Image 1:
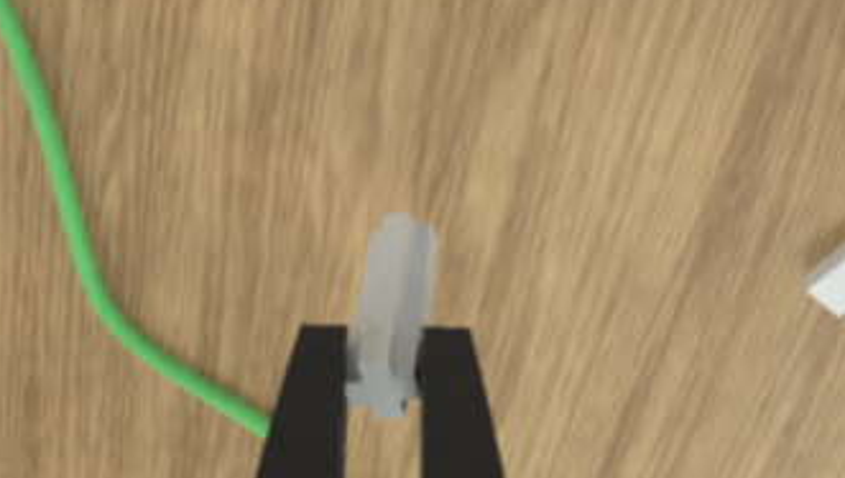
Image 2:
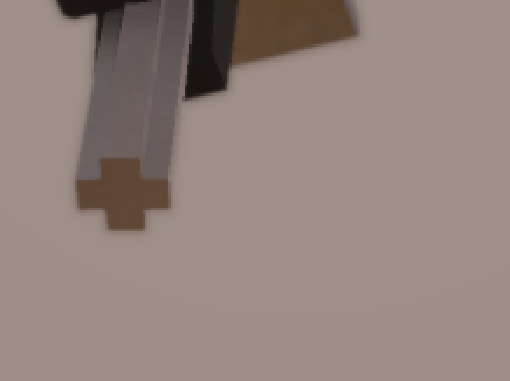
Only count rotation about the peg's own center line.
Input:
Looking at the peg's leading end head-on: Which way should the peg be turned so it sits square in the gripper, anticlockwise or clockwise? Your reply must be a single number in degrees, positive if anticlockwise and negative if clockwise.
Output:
+14.6
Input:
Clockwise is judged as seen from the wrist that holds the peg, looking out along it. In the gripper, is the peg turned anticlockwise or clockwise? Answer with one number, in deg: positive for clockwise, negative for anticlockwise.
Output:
-14.6
